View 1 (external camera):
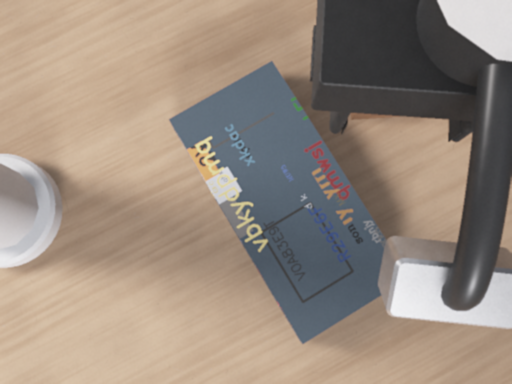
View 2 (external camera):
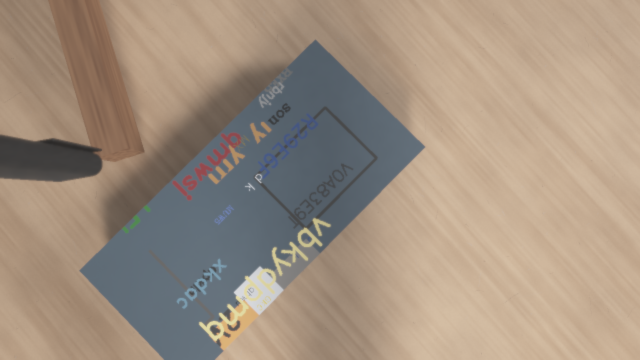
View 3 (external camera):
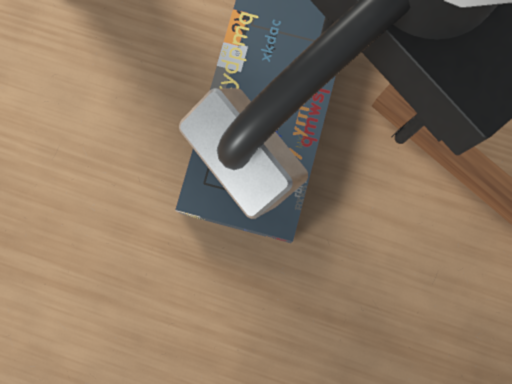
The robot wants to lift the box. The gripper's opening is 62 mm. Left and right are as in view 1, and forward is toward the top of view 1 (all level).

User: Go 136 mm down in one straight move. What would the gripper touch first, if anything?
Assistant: The box
